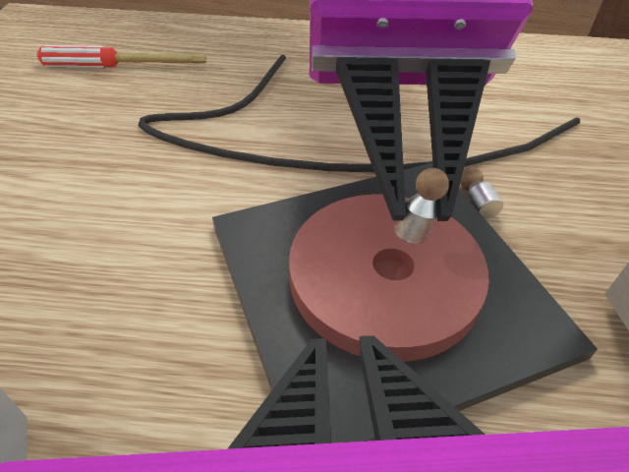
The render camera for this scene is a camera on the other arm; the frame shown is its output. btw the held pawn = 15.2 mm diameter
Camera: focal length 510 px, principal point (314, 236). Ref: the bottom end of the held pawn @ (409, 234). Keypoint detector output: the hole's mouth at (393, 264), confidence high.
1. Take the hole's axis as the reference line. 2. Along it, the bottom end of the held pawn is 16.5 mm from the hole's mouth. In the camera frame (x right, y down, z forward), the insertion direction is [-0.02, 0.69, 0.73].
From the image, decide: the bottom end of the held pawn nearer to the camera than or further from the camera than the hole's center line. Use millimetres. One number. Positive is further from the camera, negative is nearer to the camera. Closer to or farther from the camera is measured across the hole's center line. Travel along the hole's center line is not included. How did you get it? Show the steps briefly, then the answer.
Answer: Leading end at (409, 234), hole at (393, 264)
Gap along the axis ≈ 16.5 mm
Pushed straight in, it lands at (404, 258)
Its miss has a component of 7.7 px further from the camera
Scale that way ≈ 1.59 px/mm
Offset = 7.7 / 1.59 = 4.8 mm
Final answer: +4.8
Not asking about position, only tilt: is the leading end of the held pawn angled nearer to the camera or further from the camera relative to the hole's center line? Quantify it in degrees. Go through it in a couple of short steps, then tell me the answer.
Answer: If it were straight, the held pawn would be seen about 45° from end-on
It's seen about 59° from end-on
Its upper end leans 59 - 45 = 14° further from the camera, so its leading end points nearer to the camera
Final answer: nearer, 14 deg
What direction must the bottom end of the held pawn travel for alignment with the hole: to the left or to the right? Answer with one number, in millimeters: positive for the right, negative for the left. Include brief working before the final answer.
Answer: Leading end at (409, 234), hole at (393, 264)
Gap along the axis ≈ 16.5 mm
Pushed straight in, it lands at (404, 258)
Its miss has a component of 9.5 px to the right
Scale that way ≈ 2.15 px/mm
Offset = 9.5 / 2.15 = 4.4 mm
Final answer: -4.4
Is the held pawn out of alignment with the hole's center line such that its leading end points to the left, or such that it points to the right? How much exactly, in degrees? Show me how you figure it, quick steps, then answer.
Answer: Leading end at (409, 234)
30 mm back along its center line: (435, 177)
If it were straight, that would be at (421, 183)
The difference has a component of 12.4 px to the right
At about 2.47 px/mm, that's 12.4 / 2.47 = 5.0 mm
Its upper end leans asin(5.0 / 30) = 10° that way, so its leading end points to the left
Final answer: left, 10 deg
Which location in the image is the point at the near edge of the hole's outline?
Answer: (389, 279)
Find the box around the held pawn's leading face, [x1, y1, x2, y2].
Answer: [394, 225, 424, 244]
